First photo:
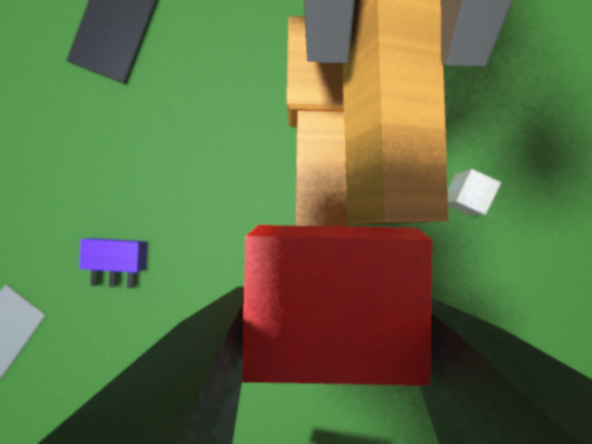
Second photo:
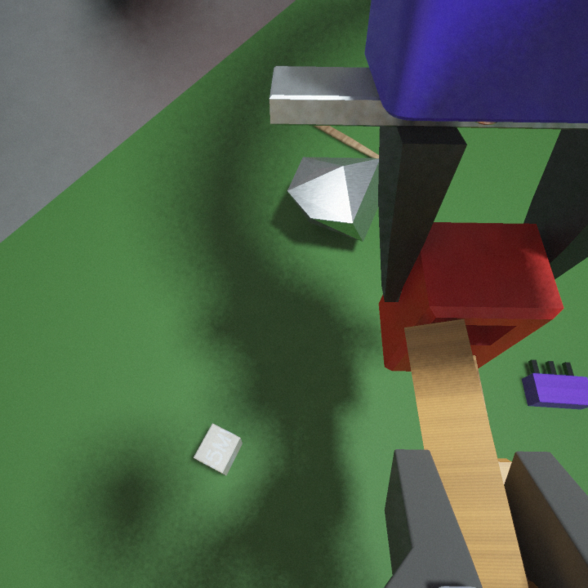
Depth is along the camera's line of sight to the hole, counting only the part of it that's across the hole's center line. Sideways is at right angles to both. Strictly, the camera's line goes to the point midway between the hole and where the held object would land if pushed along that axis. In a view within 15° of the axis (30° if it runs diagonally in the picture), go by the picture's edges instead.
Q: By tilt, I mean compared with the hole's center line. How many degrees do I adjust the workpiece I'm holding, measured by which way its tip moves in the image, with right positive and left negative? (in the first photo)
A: -3°
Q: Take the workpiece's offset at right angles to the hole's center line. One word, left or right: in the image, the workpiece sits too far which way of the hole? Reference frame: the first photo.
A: right
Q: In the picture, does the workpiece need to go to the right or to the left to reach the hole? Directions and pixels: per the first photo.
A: It needs to go to the left.
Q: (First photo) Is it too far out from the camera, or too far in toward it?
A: Too far in toward the camera, 1.9 mm.
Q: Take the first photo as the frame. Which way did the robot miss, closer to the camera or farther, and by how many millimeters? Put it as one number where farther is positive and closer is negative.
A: -1.9 mm
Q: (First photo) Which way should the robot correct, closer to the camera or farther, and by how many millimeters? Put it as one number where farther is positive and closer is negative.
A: +1.9 mm
